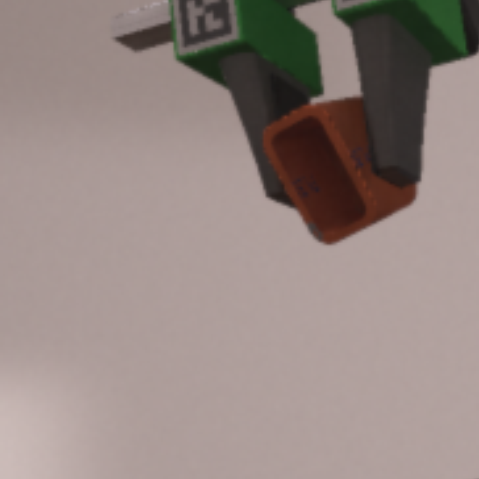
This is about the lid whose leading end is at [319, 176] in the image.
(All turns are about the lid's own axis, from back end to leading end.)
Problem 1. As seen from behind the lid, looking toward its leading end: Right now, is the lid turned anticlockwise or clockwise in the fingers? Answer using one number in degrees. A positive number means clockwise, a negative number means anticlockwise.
12.6

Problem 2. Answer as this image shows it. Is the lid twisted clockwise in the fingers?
no

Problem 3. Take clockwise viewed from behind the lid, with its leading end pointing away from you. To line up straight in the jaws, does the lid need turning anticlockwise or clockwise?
anticlockwise
